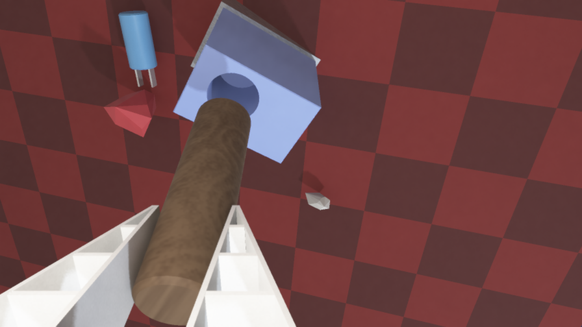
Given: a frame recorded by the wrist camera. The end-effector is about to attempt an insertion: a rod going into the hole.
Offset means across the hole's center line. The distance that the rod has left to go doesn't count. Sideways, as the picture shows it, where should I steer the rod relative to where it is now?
Further right

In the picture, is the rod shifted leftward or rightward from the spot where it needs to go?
It's shifted leftward.

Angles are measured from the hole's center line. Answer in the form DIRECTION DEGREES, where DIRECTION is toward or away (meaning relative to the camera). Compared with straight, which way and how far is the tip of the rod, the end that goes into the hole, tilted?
toward 4

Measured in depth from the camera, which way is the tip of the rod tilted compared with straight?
Toward the camera

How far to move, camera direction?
1.4 mm toward the camera.
